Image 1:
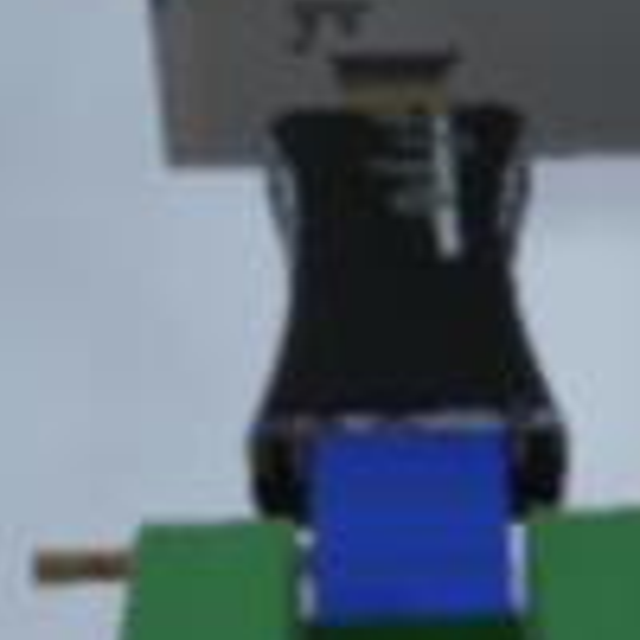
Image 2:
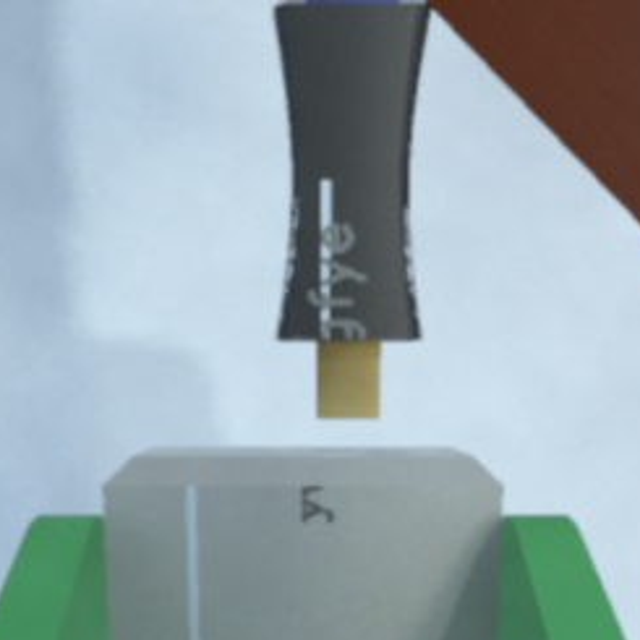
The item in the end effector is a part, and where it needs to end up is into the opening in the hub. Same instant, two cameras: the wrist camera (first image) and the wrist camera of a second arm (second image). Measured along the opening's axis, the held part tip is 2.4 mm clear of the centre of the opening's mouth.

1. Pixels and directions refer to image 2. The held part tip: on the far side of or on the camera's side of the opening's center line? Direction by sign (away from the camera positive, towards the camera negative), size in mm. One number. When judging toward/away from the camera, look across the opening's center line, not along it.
0.0
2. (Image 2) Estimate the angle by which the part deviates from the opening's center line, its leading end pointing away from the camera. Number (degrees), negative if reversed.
0
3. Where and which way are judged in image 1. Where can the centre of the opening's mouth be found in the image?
(395, 76)
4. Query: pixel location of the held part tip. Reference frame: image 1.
(395, 101)
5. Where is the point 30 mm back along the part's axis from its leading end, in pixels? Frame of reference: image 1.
(409, 485)
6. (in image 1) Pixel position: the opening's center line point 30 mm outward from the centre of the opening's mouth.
(407, 446)
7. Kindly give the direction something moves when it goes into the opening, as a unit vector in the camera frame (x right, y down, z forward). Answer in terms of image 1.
[-0.03, -0.67, 0.74]
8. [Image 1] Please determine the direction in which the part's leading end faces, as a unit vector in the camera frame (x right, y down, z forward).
[-0.03, -0.67, 0.74]
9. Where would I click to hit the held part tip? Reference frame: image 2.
(347, 418)
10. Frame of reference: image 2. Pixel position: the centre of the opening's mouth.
(347, 449)
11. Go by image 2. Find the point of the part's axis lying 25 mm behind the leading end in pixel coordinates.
(350, 73)
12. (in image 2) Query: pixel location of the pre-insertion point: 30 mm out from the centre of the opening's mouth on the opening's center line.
(351, 34)
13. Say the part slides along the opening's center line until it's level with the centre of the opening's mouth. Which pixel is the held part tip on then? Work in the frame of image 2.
(347, 449)
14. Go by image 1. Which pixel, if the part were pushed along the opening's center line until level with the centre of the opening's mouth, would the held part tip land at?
(395, 76)
